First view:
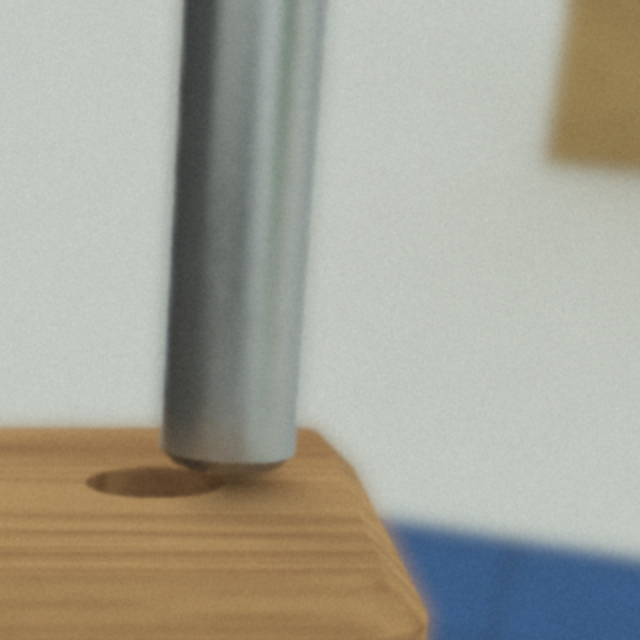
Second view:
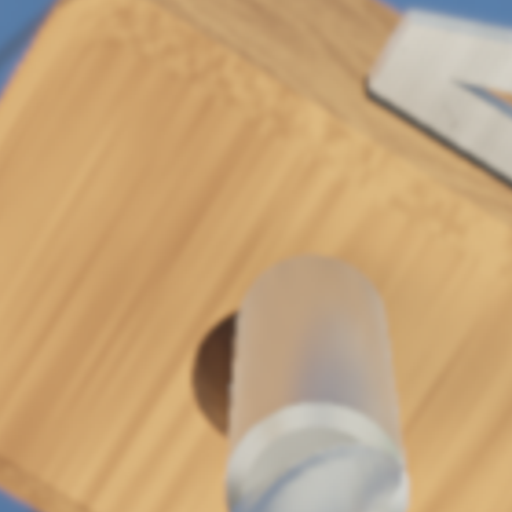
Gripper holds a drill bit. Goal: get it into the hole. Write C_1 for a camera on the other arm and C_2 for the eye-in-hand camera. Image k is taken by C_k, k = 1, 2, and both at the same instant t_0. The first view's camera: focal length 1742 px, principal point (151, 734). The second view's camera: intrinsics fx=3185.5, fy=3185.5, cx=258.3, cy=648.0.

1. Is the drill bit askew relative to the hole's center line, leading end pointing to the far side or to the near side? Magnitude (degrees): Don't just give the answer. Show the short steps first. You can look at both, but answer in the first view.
If it were straight, the drill bit would be seen about 78° from end-on
It's seen about 78° from end-on
Its rear end leans 78 - 78 = 0°
=> 0°
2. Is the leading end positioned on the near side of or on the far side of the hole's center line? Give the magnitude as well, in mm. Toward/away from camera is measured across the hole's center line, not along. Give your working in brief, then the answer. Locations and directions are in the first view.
The first view: leading end at (226, 462), hole at (155, 482)
The second view: leading end at (311, 324), hole at (265, 377)
Let g be the gap along the axis, d the offset away from the first view's camera, and s the offset to the right in the first view
s ≈ 3.9 mm
In the first view it looks 1.1 mm out along the axis: 0.97 g + 0.22 d = 1.1
In the second view it looks 2.0 mm across the axis (right is positive): -0.89 d + 0.45 s = 2.0
Solving: g = 1.2 mm, d = -0.3 mm
=> Near side, 0.3 mm
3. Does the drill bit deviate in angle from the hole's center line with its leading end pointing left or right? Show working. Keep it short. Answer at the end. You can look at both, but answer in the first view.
Leading end at (226, 462)
20 mm back along its center line: (250, 73)
If it were straight, that would be at (232, 73)
The difference has a component of 18.6 px right
At about 19.67 px/mm, that's 18.6 / 19.67 = 0.9 mm
Its rear end leans asin(0.9 / 20) = 3° that way, so its leading end points left
=> Left
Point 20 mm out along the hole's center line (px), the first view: (155, 98)
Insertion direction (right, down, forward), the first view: [0.00, 0.93, 0.36]
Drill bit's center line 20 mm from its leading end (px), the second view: (314, 419)
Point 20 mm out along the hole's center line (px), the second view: (252, 495)
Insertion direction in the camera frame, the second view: [0.03, -0.35, 0.94]
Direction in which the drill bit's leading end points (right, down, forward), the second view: [0.01, -0.31, 0.95]
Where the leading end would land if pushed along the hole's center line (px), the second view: (312, 318)
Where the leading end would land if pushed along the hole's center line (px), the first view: (225, 483)
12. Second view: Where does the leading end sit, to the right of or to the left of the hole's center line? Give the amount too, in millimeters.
Right, 2.4 mm
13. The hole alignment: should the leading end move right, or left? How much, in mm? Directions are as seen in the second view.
Left, 2.4 mm
